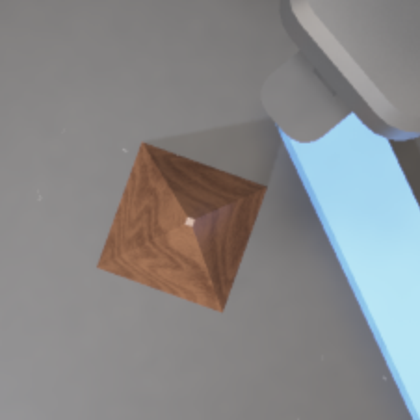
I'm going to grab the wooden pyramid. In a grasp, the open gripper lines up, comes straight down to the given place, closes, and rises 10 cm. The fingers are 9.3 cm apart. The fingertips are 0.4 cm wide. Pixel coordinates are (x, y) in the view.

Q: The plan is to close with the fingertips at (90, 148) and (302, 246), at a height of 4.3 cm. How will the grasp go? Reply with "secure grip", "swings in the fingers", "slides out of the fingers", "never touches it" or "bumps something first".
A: secure grip
